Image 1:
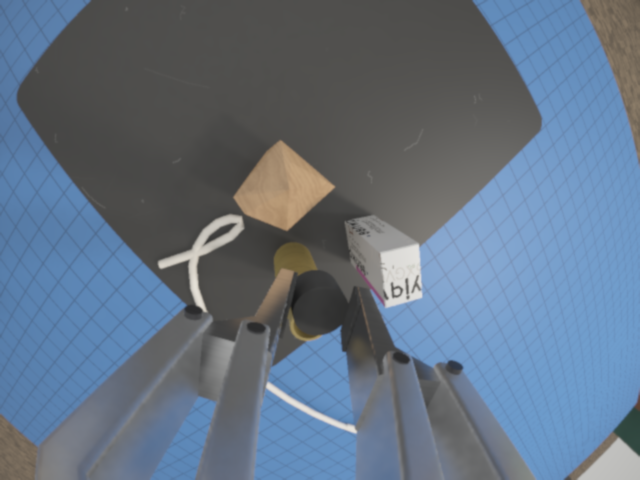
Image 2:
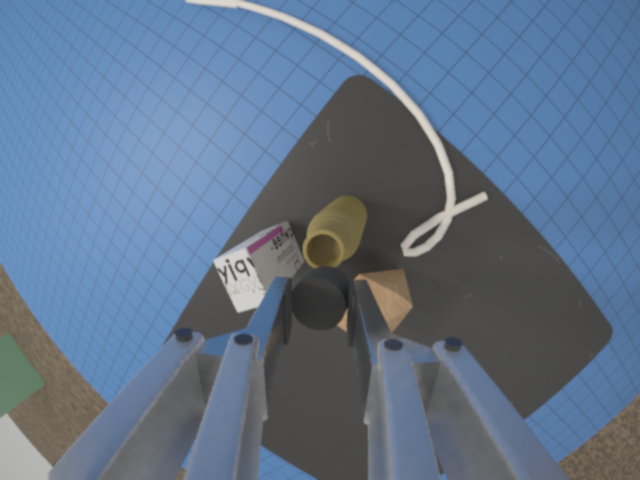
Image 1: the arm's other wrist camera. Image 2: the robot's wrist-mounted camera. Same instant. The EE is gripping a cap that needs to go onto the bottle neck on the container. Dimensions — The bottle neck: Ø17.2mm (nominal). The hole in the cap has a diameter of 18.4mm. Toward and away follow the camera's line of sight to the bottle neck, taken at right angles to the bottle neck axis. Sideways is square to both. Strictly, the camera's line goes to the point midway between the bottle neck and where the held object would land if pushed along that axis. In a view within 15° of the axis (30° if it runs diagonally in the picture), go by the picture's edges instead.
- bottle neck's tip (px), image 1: (309, 325)
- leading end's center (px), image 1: (313, 293)
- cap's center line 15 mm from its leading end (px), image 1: (321, 311)
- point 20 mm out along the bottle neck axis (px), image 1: (316, 351)
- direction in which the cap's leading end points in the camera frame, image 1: [-0.21, -0.31, 0.93]
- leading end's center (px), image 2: (326, 290)
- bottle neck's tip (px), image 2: (323, 251)
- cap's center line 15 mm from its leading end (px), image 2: (317, 304)
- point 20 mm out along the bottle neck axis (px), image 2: (312, 266)
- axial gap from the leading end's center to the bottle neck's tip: 2 mm
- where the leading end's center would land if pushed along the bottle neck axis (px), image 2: (327, 289)
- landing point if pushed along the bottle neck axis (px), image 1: (312, 291)

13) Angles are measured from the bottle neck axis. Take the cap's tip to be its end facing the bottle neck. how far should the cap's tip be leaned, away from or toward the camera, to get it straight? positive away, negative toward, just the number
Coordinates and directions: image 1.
+3.6°

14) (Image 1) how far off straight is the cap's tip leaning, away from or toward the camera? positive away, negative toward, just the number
-3.6°

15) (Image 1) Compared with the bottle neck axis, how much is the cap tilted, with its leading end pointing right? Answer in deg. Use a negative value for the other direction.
-2.0

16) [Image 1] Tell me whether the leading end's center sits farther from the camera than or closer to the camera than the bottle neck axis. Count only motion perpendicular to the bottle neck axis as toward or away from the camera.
closer
